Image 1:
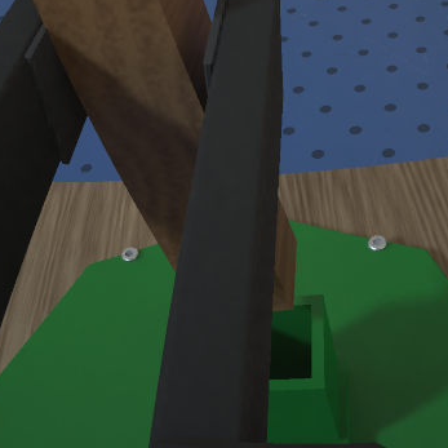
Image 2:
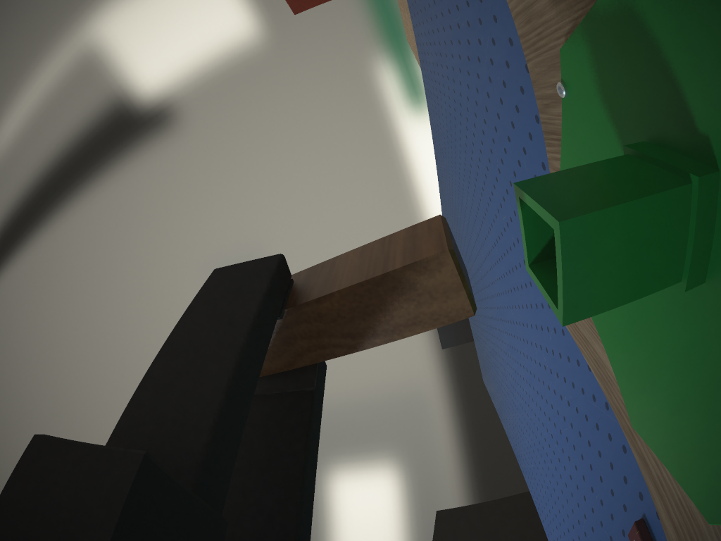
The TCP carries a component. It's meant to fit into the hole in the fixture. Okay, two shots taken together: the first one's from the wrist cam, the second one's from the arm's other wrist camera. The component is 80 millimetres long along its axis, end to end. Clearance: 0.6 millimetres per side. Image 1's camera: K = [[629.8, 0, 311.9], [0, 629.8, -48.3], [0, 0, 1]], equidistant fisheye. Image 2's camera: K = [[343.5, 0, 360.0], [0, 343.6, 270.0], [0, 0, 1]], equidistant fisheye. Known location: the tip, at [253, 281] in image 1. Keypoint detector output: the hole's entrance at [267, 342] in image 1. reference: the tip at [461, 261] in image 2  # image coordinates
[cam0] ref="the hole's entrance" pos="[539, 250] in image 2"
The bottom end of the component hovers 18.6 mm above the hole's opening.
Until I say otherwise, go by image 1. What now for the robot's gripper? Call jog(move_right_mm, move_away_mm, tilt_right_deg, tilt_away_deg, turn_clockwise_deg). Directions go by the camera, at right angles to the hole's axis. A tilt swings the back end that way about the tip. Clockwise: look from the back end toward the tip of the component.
jog(-1.7, -4.8, 6, -6, 0)
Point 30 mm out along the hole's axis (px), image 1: [240, 270]
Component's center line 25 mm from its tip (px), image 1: [213, 202]
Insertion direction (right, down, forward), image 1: [0.12, 0.90, 0.43]
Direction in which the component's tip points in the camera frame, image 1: [0.25, 0.90, 0.36]
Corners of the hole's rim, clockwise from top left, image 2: [518, 196], [553, 229], [558, 310], [528, 266]
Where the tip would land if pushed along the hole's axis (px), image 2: [531, 241]
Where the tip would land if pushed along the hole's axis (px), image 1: [268, 324]
